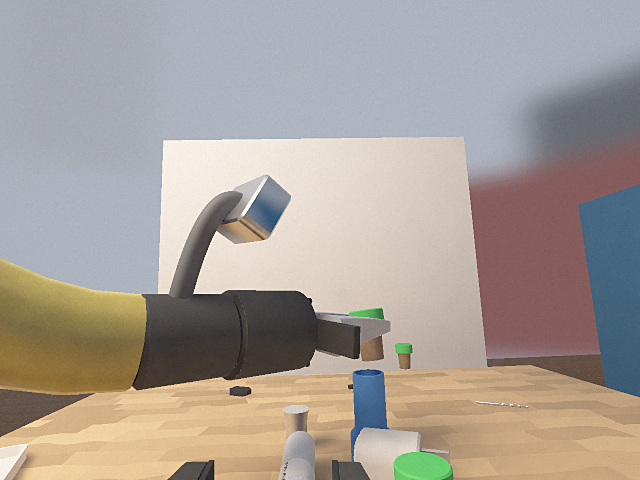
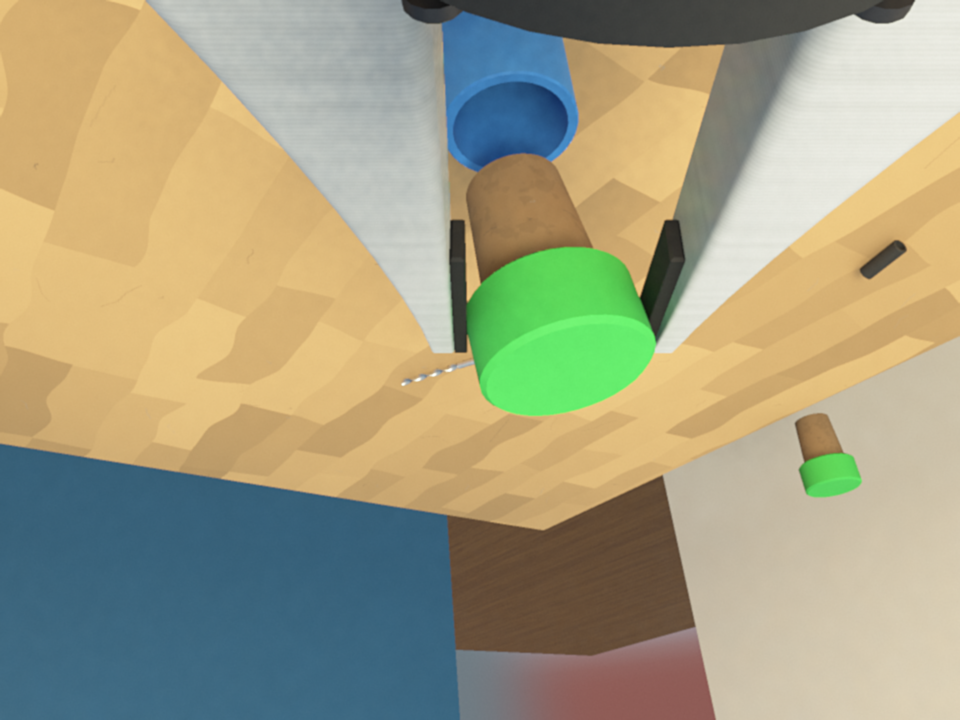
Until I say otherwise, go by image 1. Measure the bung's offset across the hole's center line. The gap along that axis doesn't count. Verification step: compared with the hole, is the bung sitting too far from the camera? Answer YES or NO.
YES

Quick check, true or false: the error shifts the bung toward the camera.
False

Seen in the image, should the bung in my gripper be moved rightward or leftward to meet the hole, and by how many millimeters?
Leftward, 5.0 mm

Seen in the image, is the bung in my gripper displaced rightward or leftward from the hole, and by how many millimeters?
Rightward, 5.0 mm

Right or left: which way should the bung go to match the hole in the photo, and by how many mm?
Left, 5.0 mm

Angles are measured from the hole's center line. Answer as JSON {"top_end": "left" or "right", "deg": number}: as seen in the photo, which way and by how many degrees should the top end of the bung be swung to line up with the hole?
{"top_end": "right", "deg": 6}

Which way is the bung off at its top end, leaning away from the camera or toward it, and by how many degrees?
Away from the camera, 3°

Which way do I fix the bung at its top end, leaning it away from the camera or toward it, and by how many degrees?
Toward the camera, 3°

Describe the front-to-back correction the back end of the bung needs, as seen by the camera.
Leaning toward the camera
